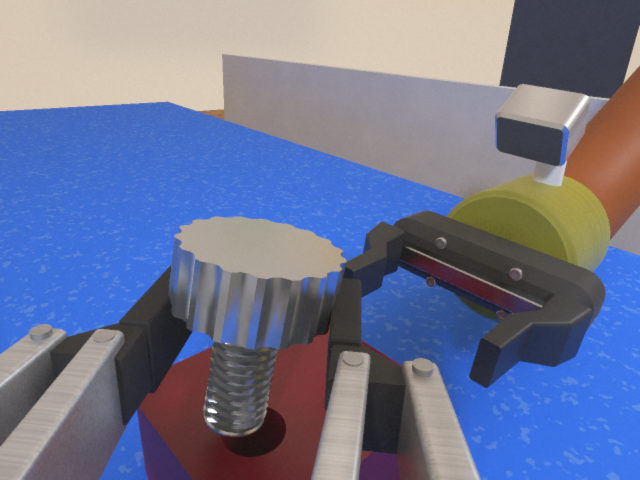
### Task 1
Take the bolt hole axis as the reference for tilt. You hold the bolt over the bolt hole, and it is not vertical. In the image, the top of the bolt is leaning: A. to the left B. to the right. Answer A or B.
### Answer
B

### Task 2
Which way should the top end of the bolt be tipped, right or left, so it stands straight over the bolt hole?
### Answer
It should be tipped left.

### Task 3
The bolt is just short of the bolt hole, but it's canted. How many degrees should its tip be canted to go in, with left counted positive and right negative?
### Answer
-10°

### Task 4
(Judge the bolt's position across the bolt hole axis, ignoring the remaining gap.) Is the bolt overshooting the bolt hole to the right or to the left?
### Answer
left

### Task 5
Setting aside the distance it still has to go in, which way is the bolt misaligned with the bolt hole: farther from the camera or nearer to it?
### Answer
Nearer

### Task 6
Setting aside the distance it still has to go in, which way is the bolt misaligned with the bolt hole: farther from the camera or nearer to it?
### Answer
Nearer

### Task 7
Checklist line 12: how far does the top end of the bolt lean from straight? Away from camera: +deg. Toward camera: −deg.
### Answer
4°
